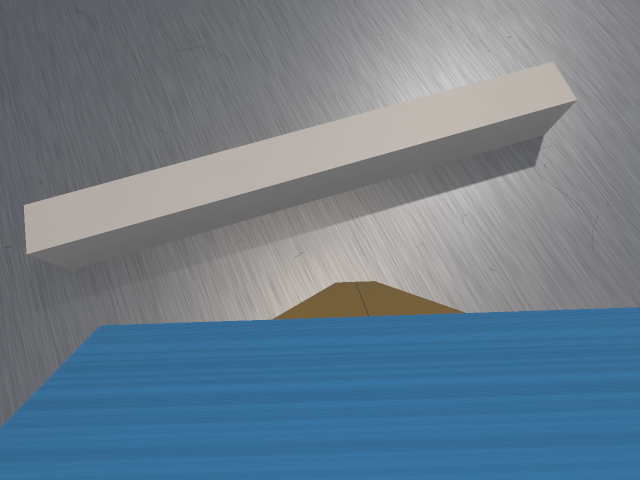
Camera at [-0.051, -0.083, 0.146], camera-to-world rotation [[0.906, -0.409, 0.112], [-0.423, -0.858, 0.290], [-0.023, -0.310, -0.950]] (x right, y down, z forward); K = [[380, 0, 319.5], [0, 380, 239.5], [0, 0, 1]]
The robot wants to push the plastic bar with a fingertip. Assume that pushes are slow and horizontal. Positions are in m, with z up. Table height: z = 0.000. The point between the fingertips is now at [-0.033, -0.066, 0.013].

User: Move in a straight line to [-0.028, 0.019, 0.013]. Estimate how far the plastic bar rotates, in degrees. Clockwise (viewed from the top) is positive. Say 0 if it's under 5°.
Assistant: 15

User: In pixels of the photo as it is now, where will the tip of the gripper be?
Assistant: [273, 106]

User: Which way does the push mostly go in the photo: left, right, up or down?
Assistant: up
